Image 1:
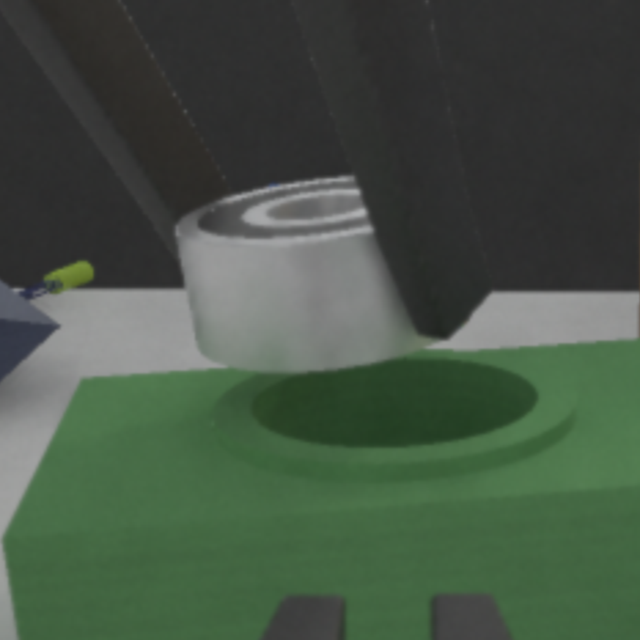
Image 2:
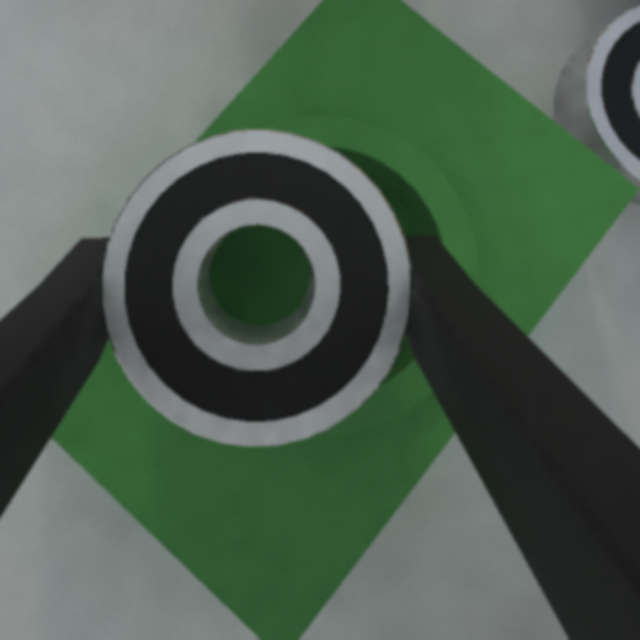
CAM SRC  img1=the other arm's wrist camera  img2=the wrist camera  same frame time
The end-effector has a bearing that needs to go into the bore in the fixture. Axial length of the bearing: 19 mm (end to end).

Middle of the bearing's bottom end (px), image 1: [335, 322]
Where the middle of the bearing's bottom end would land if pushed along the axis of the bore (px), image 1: [339, 387]
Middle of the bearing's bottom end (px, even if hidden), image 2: [259, 274]
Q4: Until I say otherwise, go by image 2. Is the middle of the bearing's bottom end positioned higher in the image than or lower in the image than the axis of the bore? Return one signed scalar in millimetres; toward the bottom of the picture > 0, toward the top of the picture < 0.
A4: 1.2
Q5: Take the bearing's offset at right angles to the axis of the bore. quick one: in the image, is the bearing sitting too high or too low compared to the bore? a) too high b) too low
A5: b
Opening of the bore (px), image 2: [322, 268]
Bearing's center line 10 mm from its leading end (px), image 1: [327, 263]
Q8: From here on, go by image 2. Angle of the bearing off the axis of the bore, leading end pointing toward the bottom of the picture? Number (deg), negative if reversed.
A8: -5
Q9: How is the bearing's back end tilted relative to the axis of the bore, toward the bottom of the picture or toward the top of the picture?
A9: Down
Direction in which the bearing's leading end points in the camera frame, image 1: [0.11, 0.92, 0.37]
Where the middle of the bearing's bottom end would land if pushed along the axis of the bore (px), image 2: [260, 275]
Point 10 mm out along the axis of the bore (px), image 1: [391, 337]
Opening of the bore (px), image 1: [394, 397]
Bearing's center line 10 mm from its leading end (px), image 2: [258, 278]
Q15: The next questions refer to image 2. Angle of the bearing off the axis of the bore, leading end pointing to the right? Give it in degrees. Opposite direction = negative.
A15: 1
